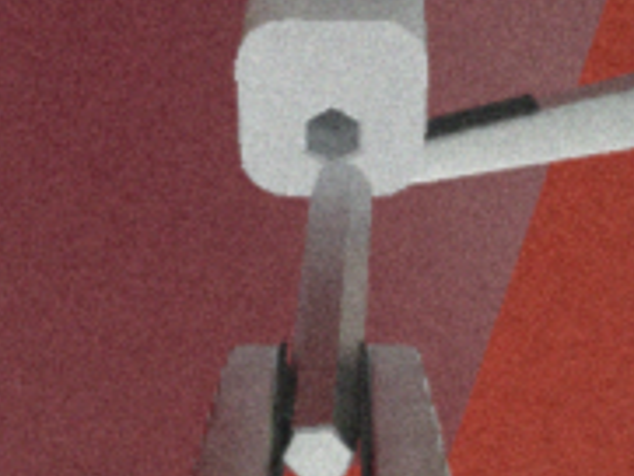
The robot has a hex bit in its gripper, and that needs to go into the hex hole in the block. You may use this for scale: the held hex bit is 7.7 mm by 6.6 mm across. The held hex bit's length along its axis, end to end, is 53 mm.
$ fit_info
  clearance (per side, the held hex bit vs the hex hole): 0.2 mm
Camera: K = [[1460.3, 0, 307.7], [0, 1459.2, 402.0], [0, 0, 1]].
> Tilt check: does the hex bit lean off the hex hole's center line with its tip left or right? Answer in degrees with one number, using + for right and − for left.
1
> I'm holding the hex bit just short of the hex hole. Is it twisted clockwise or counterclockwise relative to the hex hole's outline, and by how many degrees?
Clockwise, 21 degrees.
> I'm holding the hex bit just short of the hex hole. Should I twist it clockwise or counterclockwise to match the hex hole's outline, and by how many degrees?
Counterclockwise, 21 degrees.
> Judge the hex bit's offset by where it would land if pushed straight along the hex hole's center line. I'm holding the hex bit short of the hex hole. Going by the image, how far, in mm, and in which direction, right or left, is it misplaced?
1.6 mm, right
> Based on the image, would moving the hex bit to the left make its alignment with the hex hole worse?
No
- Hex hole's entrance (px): [331, 136]
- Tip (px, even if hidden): [342, 185]
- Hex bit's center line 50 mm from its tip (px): [319, 440]
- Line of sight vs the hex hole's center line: 27°
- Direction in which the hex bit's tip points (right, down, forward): [0.06, -0.61, 0.79]
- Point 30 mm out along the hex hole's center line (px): [324, 259]
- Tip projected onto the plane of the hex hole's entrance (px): [344, 141]
